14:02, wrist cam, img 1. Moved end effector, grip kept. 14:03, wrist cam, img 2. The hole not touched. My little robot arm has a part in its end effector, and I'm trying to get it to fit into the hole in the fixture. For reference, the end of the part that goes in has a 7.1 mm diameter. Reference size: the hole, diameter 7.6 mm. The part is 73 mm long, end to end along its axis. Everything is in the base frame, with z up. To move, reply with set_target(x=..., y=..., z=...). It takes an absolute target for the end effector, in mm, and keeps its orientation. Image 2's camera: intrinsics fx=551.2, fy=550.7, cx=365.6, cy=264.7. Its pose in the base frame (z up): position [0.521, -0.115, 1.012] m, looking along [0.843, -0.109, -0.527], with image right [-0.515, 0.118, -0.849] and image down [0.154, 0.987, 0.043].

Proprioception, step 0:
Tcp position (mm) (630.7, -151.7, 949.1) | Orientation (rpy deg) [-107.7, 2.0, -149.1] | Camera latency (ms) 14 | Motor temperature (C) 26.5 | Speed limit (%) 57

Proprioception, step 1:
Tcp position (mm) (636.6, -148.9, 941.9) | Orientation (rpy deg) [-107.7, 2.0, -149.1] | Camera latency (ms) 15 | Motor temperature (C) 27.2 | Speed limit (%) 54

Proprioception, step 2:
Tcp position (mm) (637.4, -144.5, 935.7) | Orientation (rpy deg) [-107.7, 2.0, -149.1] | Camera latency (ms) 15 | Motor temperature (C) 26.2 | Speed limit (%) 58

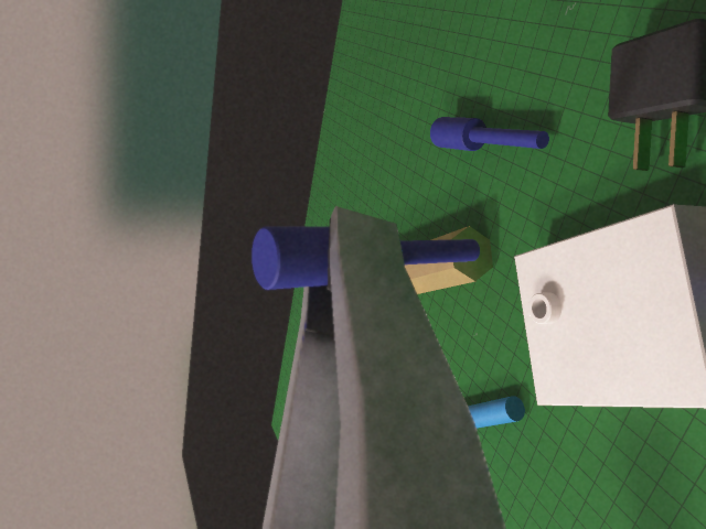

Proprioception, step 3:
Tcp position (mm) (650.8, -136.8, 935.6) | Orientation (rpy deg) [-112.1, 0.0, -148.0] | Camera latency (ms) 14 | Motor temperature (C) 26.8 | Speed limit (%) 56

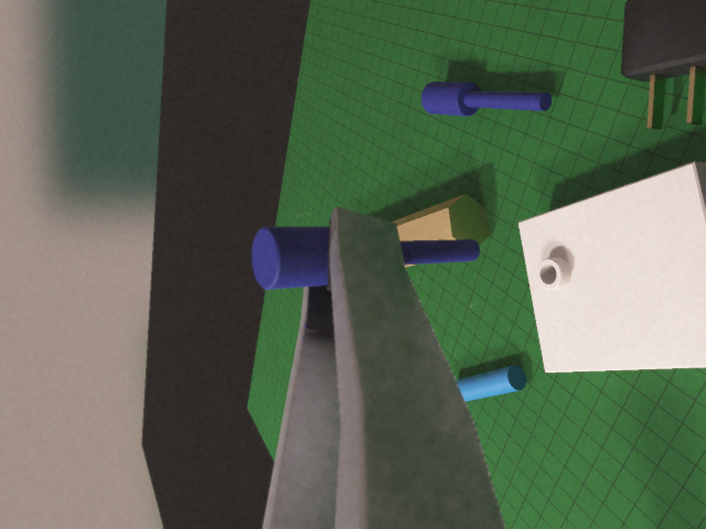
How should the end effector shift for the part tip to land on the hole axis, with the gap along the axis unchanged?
set_target(x=656.6, y=-127.6, z=935.6)
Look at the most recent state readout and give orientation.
[-112.1, 0.0, -148.0]
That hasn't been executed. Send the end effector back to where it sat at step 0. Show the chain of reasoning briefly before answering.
Now at (650.8, -136.8, 935.6)
Move by (-20.1, -14.9, 13.5)
x: 650.8 - 20.1 = 630.7
y: -136.8 - 14.9 = -151.7
z: 935.6 + 13.5 = 949.1
=> set_target(x=630.7, y=-151.7, z=949.1)
